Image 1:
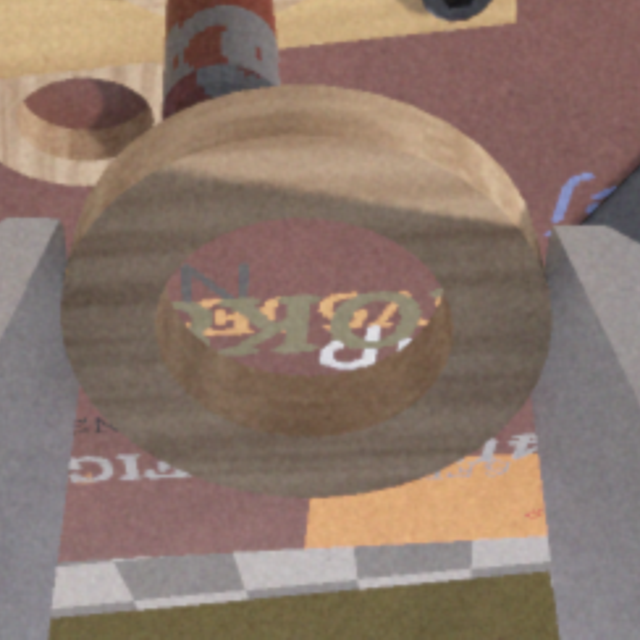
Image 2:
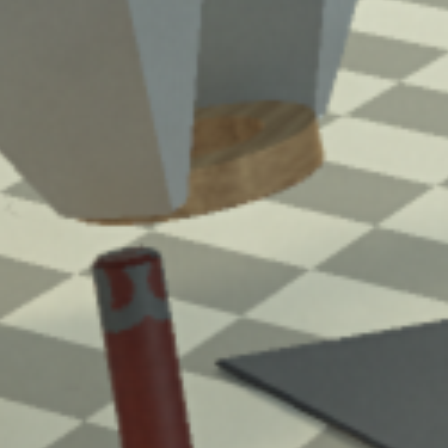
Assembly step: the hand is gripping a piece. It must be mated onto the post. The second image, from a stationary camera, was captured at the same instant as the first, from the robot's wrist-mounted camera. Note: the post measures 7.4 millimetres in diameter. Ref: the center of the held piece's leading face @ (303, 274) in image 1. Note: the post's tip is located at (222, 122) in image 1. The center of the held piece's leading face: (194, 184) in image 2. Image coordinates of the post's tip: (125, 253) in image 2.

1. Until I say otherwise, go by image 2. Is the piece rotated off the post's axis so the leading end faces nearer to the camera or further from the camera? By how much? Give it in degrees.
3.0 degrees further

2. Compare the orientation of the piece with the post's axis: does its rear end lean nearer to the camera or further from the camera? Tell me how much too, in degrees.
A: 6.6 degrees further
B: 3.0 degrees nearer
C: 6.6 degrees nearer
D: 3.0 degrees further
B
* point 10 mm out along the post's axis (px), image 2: (109, 160)
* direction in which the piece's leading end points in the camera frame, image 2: [0.24, 0.95, 0.19]
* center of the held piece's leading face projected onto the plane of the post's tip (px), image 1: (296, 207)
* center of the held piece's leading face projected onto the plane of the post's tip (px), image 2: (203, 241)
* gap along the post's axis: 6.1 mm
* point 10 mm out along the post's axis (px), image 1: (226, 233)

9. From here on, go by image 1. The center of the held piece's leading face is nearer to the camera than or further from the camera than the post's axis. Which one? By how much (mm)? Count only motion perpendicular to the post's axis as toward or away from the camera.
7.0 mm further

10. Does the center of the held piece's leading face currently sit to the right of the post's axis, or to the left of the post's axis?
right

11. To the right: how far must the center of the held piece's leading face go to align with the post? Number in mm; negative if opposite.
-4.2
